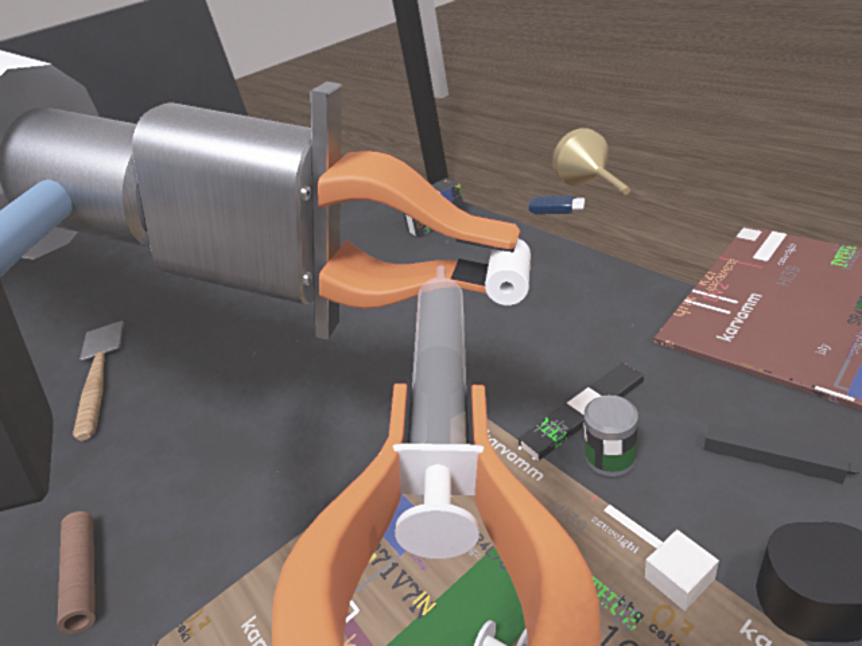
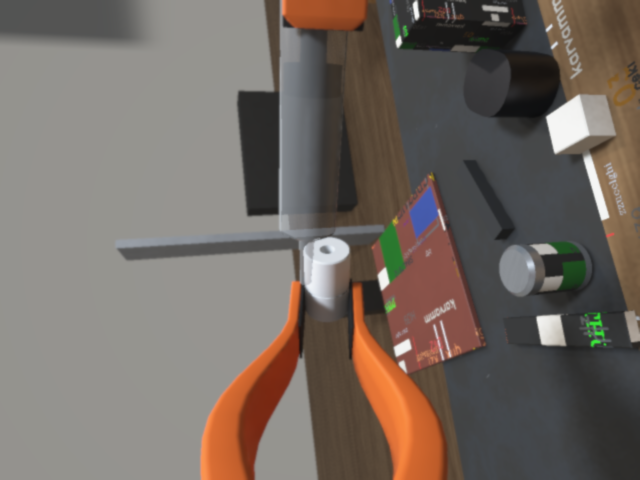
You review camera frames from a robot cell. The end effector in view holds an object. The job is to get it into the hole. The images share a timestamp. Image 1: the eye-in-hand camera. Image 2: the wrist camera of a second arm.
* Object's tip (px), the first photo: (441, 269)
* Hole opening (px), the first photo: (506, 287)
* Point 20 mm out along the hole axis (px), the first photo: (502, 320)
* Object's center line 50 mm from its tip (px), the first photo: (439, 373)
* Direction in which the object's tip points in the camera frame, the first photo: [0.02, -0.61, 0.79]
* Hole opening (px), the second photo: (327, 249)
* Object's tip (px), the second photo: (305, 282)
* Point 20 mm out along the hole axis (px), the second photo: (327, 191)
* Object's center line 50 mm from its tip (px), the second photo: (312, 76)
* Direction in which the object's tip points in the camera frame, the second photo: [-0.04, 0.90, 0.43]
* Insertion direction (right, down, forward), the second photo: [0.00, 0.83, 0.56]
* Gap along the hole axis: 5.0 mm
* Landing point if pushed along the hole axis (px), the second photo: (306, 297)
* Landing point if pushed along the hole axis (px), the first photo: (443, 262)
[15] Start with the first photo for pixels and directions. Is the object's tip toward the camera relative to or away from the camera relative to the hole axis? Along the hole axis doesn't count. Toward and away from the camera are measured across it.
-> Toward
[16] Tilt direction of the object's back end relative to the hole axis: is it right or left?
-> Right
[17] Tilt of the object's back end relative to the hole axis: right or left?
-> Right
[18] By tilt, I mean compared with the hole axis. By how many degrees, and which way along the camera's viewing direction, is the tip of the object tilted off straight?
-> 2° toward the camera
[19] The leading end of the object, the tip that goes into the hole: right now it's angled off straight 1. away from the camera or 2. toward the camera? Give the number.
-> 2
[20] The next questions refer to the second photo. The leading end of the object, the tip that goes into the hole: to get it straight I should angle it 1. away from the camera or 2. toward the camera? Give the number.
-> 1
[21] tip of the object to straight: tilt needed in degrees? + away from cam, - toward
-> +8°
